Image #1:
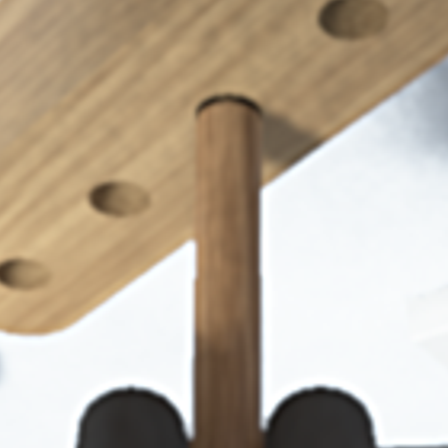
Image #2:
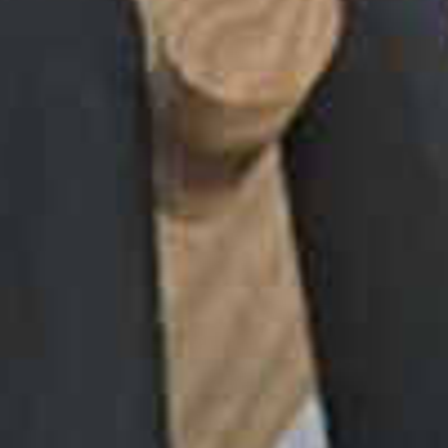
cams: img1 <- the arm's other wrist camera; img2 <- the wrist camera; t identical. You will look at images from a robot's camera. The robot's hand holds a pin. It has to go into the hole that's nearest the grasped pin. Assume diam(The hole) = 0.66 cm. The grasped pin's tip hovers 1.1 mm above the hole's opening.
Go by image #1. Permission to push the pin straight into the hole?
Yes. It's lined up and straight, so push it straight in.
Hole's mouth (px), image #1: (228, 114)
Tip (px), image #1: (228, 123)
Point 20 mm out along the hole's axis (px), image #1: (227, 291)
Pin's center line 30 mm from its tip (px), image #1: (227, 402)
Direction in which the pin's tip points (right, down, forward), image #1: [0.01, -0.76, 0.65]
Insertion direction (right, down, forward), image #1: [0.01, -0.76, 0.65]
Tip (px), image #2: (193, 172)
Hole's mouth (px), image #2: (192, 172)
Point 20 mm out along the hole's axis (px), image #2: (202, 146)
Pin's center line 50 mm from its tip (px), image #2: (222, 88)
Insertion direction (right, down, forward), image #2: [0.03, 0.23, 0.97]
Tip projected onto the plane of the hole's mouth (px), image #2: (192, 174)
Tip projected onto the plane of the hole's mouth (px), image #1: (228, 113)
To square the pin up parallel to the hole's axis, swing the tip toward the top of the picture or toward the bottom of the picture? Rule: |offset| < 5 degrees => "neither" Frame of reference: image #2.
neither
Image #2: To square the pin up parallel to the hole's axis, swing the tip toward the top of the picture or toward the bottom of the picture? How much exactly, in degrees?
0 degrees
